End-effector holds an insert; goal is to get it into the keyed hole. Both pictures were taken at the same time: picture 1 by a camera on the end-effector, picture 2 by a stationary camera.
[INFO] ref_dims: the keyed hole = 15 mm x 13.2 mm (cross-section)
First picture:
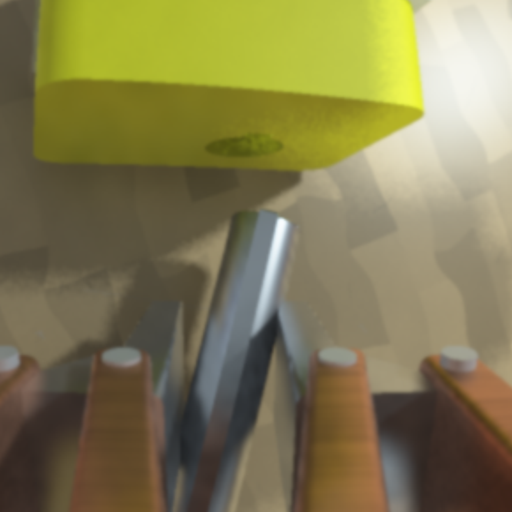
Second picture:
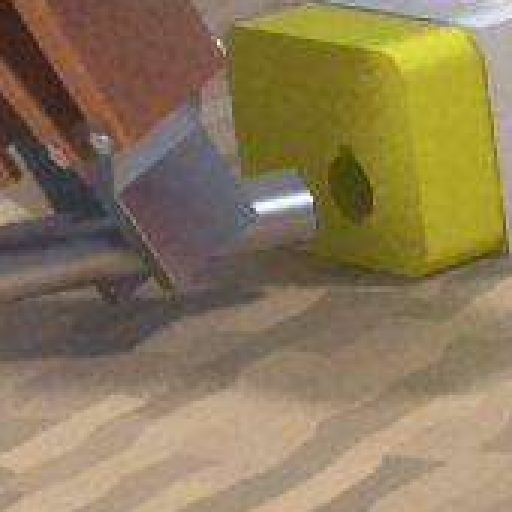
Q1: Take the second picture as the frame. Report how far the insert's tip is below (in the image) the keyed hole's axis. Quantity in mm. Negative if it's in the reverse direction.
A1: 0.8
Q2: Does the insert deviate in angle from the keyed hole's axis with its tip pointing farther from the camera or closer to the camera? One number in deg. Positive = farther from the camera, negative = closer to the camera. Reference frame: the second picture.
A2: -14.9
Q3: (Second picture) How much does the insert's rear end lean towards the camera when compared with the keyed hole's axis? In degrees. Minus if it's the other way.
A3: -14.9
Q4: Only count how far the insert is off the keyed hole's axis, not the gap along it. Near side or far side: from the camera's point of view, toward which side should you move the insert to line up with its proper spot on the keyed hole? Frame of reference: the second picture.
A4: Far side
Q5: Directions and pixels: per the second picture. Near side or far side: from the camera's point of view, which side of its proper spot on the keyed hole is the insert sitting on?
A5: Near side
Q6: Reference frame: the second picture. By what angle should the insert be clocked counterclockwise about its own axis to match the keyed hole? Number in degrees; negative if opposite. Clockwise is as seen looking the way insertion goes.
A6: -16.6
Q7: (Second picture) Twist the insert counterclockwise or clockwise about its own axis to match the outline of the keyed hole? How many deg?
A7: 16.6° clockwise
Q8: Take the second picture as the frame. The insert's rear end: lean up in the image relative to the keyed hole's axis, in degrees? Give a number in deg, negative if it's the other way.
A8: 7.0
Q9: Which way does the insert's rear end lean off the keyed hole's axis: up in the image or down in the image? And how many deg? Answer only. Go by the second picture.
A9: 7.0° up
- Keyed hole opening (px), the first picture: [244, 147]
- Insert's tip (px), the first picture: [266, 222]
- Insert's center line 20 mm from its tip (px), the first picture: [238, 340]
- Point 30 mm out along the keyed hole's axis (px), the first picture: [249, 328]
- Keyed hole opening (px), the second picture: [351, 189]
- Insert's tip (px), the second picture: [306, 209]
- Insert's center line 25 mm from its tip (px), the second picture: [171, 236]
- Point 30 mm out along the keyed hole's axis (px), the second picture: [215, 234]
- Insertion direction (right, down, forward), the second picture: [0.71, -0.26, 0.65]
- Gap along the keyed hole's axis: 12.7 mm
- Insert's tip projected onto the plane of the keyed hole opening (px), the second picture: [362, 190]
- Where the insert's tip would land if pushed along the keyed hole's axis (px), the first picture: [263, 148]
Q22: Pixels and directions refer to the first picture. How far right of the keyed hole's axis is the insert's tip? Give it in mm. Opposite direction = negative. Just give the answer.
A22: 3.3
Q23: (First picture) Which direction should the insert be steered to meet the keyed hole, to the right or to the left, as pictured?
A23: It should be steered to the left.
